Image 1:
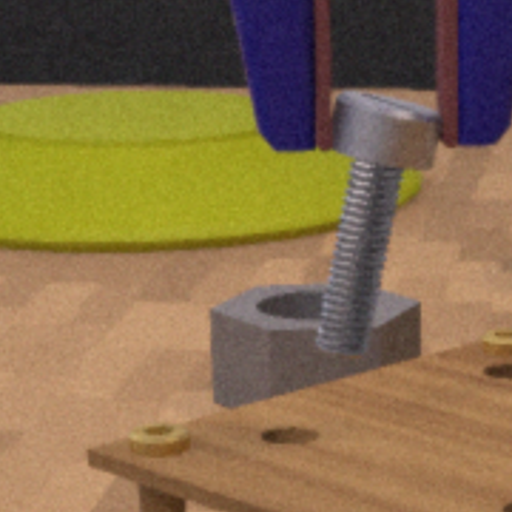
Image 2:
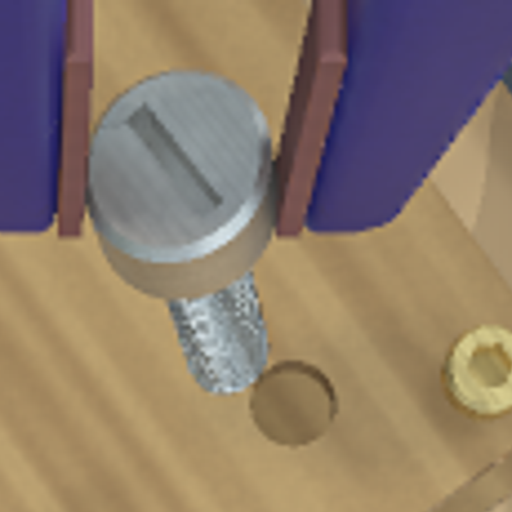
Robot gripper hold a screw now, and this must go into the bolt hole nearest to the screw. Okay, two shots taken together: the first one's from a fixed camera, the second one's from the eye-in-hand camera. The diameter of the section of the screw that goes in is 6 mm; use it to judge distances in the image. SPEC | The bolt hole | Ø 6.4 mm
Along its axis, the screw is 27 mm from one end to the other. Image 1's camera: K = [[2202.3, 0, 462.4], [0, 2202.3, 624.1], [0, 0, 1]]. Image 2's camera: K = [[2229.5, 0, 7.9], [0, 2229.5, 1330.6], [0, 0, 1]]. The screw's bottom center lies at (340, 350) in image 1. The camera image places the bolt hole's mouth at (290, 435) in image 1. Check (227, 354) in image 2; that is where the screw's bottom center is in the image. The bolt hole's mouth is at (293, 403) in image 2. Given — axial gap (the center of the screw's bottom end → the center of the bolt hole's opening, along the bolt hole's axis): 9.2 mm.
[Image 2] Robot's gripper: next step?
Swing the screw's upper end 12° to the right and 3° further from the camera, pivoting on its bottom. Move the screw 0.0055 m to the right and 0.0018 m further from the camera. Then push it straight in.
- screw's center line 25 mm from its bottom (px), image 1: (387, 120)
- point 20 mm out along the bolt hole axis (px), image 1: (285, 254)
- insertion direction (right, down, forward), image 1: [0.00, 0.93, 0.38]
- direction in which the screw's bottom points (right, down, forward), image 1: [-0.21, 0.92, 0.33]
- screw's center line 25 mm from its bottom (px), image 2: (178, 175)
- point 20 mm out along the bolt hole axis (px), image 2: (332, 276)
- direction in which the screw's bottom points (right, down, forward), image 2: [0.21, 0.00, 0.98]
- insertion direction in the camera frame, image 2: [0.00, 0.00, 1.00]
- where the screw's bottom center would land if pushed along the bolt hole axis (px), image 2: (215, 408)
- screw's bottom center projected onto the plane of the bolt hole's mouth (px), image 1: (342, 432)

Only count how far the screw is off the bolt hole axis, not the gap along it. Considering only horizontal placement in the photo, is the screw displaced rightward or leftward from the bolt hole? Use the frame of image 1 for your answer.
It's displaced rightward.

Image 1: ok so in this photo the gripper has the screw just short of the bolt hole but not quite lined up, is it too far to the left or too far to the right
too far to the right
